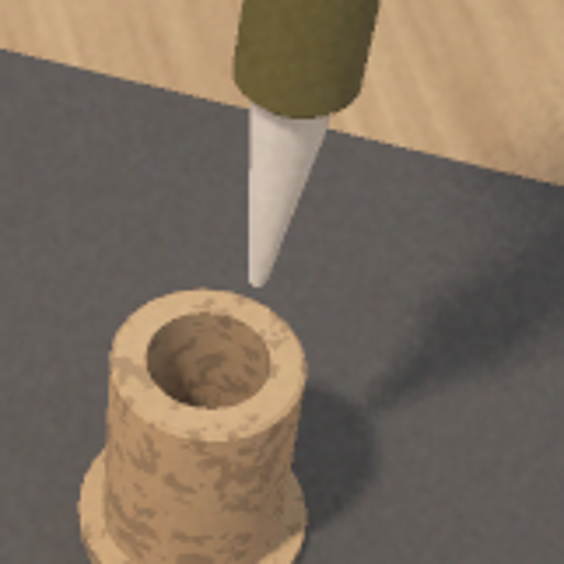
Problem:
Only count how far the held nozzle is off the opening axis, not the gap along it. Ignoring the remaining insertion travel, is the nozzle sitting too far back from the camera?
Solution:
Yes.
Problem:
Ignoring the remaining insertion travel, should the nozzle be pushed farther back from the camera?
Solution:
No.
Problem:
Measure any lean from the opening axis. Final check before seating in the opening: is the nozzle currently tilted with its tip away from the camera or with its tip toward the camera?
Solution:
It is tilted with its tip 3° toward the camera.
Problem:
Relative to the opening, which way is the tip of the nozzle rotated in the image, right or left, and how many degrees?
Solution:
Left, 2 degrees
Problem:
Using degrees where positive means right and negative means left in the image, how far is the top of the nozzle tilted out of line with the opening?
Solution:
2°
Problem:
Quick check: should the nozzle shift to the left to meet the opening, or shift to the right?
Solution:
It should shift to the left.
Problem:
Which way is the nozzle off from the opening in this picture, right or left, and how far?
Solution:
Right, 3.0 mm
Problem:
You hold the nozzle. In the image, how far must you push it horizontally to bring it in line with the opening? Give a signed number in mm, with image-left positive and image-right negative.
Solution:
+3.0 mm
